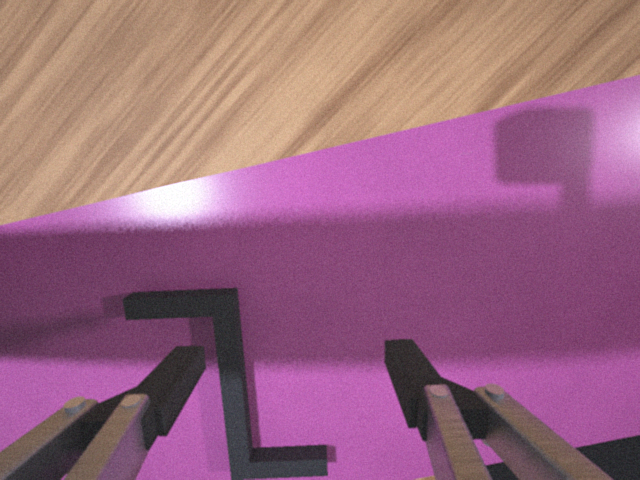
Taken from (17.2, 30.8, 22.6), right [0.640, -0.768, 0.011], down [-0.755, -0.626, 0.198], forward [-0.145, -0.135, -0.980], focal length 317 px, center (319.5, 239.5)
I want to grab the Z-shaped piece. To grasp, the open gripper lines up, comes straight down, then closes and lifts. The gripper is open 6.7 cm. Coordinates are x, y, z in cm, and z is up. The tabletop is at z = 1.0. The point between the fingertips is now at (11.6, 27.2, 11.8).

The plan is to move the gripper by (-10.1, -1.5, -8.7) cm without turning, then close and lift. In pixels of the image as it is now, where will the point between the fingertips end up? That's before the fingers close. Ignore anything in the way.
(228, 399)

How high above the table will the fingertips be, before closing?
2.0 cm

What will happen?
The fingers miss it, and close on air.

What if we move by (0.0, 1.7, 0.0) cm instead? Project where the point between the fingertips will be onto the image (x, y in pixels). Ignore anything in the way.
(259, 327)

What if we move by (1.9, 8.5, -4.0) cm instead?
(180, 169)
